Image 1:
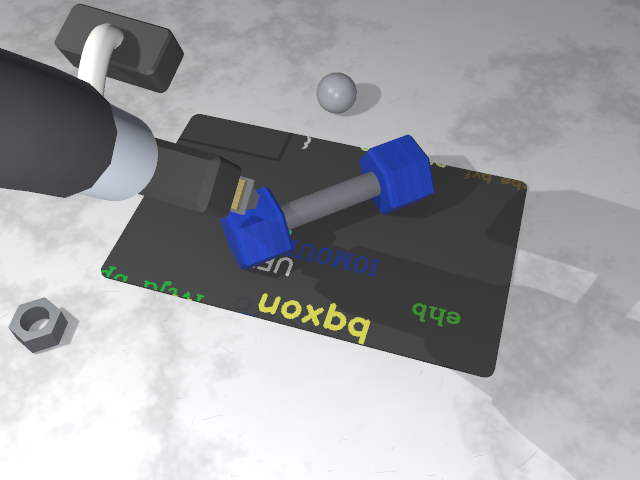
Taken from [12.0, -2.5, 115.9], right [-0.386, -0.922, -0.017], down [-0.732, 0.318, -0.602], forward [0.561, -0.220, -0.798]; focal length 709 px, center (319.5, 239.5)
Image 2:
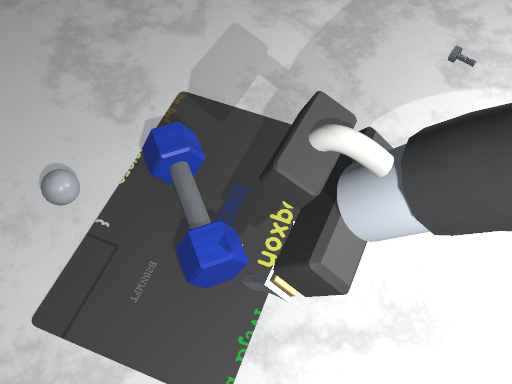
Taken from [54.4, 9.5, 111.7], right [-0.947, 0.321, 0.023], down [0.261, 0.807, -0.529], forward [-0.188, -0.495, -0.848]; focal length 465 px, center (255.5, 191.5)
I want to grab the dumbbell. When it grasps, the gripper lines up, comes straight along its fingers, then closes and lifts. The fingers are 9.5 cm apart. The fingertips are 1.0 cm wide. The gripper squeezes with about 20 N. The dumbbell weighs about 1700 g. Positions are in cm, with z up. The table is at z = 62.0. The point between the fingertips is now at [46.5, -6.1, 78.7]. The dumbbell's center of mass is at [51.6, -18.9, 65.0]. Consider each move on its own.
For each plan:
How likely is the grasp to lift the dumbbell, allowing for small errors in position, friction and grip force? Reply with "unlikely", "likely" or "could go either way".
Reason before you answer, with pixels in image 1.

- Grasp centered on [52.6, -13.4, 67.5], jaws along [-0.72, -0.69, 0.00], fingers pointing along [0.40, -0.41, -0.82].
Open fingertips: [219, 179] and [314, 210]
Their height above the table: 5.5 cm
Way in: clear.
The fingers overlap it by 1.0 cm from their tips.
They meet a corner or a slope.
That's too steep for friction to hold.
Answer: unlikely

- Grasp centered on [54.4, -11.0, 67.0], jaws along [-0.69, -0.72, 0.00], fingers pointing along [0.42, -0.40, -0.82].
Open fingertips: [188, 178] and [283, 205]
Their height above the table: 5.0 cm
Way in: a finger hits the dumbbell at [277, 208].
Answer: unlikely
